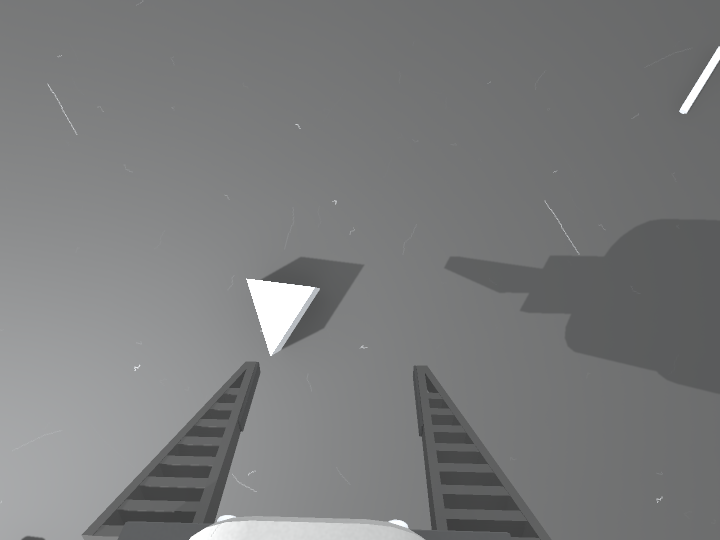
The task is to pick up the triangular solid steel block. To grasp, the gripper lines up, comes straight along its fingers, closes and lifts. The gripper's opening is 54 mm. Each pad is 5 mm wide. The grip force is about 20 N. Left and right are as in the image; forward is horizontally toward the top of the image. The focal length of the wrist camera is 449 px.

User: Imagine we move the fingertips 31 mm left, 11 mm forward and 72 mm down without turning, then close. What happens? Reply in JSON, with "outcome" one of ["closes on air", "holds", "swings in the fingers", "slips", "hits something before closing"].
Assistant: {"outcome": "holds"}
